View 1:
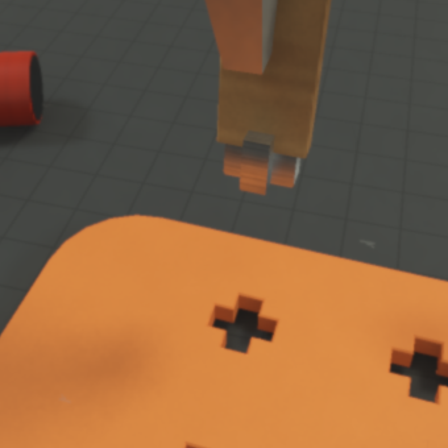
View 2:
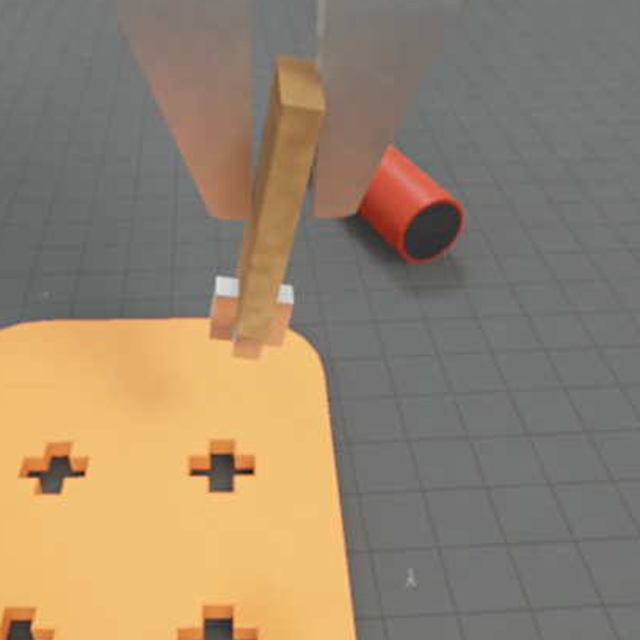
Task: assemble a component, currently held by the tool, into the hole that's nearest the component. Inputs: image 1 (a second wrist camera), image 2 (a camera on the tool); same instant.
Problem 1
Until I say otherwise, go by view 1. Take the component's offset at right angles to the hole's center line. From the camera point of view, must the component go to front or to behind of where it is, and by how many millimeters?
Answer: To front, 4.3 mm
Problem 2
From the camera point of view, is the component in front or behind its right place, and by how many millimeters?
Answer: Behind, 4.3 mm
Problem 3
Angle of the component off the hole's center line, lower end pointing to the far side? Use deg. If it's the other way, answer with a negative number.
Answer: -10
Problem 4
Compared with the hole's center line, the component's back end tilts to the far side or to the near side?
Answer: far side
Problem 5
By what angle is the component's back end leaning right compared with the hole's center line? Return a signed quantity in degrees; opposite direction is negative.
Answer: 2
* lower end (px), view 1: [261, 174]
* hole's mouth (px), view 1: [242, 322]
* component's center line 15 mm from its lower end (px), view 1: [268, 87]
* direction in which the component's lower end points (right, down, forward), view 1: [-0.05, 0.88, 0.47]
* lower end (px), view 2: [245, 334]
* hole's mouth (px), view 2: [221, 464]
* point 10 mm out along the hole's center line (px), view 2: [219, 426]
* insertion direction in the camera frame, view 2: [0.02, 0.78, 0.62]
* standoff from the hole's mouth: 31.6 mm
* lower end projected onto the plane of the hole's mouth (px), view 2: [247, 468]
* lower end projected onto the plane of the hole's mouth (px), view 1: [254, 303]
